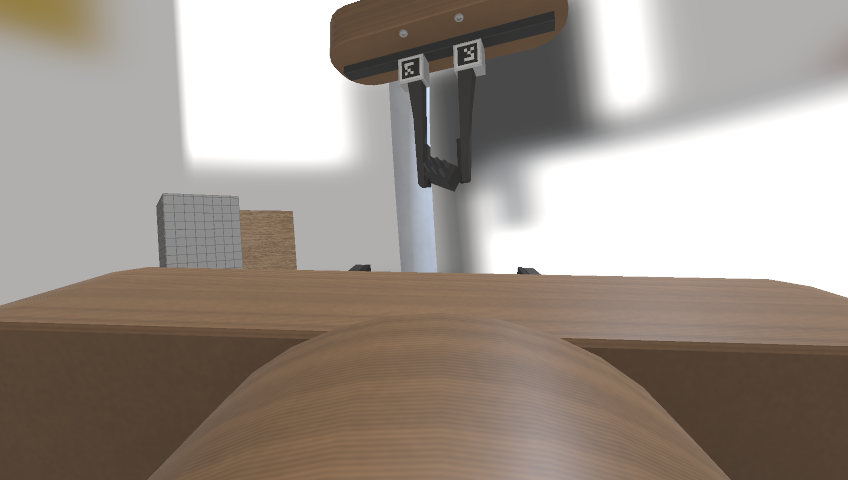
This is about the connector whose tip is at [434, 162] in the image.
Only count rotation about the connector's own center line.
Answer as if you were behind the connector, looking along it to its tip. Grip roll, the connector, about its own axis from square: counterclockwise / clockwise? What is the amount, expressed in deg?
26 deg counterclockwise
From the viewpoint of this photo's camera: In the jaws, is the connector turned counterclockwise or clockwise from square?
Clockwise
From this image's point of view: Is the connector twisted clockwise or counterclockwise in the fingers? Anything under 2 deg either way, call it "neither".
Clockwise
